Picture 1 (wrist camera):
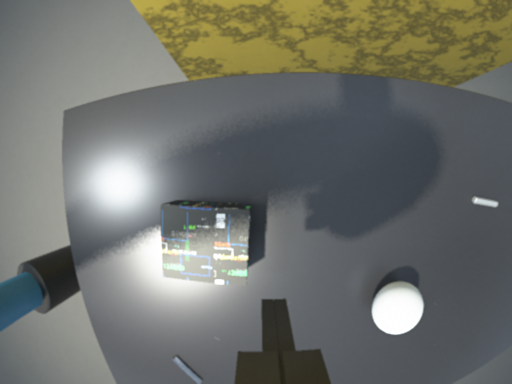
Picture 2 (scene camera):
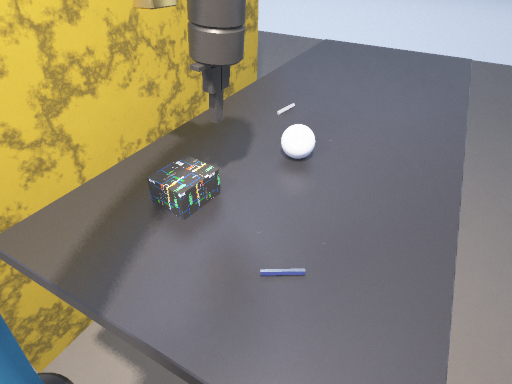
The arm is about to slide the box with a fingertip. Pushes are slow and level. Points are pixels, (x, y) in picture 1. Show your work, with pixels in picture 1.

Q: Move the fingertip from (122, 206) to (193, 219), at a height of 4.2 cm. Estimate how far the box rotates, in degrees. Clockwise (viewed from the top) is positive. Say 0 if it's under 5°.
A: Center of mass: (207, 239)
Looking along the push, its line passes 2.2 cm left of the center of mass.
Pushing on the left turns it clockwise.
Answer: 18
